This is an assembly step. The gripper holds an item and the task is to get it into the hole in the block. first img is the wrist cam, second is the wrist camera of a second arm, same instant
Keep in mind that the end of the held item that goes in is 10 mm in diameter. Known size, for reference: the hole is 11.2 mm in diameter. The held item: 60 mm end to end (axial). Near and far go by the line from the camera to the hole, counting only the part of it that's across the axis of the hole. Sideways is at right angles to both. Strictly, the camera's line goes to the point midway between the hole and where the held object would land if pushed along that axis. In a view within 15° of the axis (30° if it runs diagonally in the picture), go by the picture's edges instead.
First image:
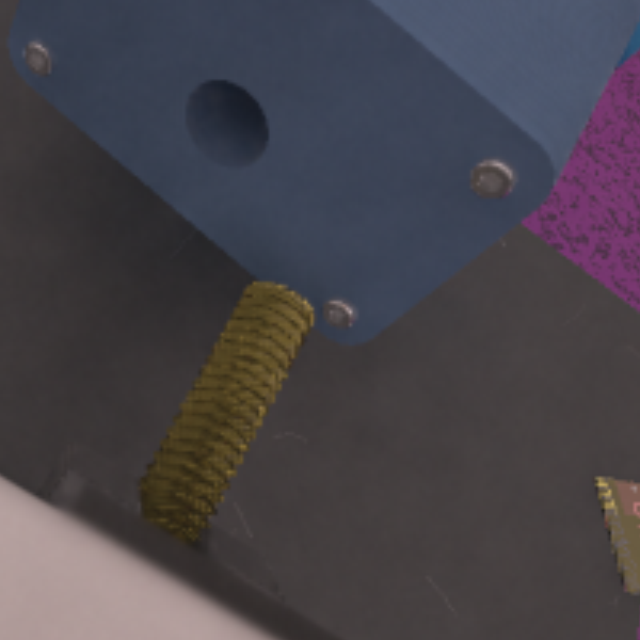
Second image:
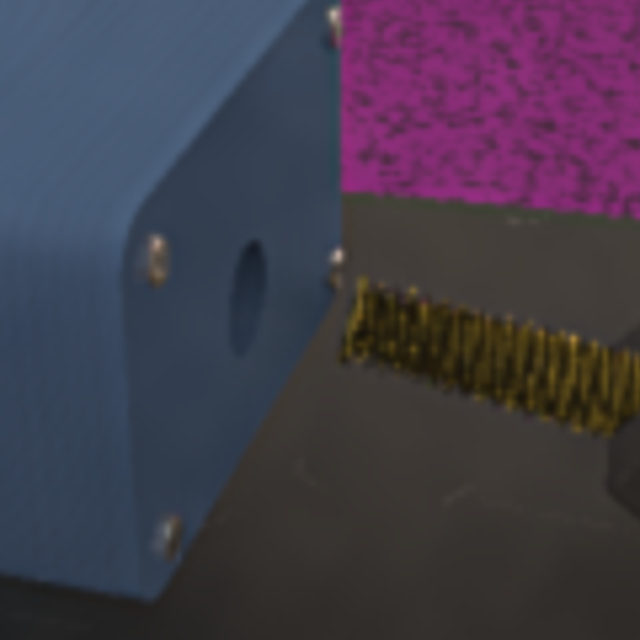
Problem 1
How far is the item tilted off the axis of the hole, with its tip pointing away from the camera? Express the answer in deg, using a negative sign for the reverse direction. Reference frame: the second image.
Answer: -16

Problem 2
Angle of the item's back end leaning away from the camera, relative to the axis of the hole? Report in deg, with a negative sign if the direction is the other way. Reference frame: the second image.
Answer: 16

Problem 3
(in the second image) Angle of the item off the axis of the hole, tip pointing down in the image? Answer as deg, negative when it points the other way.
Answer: -7

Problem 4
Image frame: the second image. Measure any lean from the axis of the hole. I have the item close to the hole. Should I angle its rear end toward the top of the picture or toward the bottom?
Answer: Top

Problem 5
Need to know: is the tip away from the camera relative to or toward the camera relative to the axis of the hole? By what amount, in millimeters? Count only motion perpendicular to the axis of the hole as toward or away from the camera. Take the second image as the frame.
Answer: 22.9 mm away

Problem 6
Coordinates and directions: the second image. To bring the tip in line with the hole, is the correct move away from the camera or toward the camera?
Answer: Toward

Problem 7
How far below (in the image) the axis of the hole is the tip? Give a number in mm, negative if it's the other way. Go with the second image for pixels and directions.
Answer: 0.6
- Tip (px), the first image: (280, 303)
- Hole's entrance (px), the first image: (225, 125)
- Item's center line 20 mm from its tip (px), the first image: (210, 434)
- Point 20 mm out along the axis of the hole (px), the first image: (136, 212)
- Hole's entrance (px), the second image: (247, 297)
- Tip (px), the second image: (348, 318)
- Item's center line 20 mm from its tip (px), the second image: (534, 372)
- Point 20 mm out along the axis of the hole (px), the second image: (454, 328)
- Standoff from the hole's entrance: 4.2 mm
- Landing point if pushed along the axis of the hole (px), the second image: (309, 313)
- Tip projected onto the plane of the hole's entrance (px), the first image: (294, 285)
